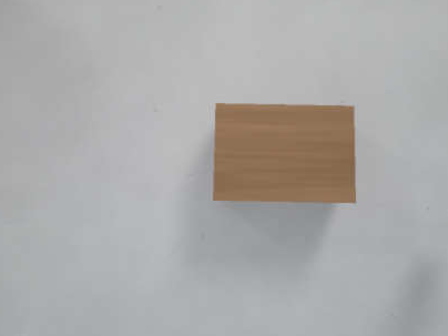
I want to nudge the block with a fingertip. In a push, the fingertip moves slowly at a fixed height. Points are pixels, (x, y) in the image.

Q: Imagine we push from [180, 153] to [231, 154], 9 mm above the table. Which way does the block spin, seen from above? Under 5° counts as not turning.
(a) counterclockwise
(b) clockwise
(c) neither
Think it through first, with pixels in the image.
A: In the image, it goes mostly right.
The center of mass is at [281, 155].
The push's line passes through the center of mass.
Pushing right, through the center of mass, slides it with almost no turn.
Answer: c
